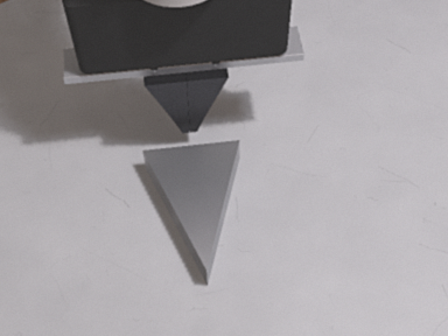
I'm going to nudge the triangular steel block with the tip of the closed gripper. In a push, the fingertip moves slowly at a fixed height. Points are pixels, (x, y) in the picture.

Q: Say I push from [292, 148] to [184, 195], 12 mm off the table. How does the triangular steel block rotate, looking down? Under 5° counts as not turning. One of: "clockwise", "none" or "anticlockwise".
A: anticlockwise
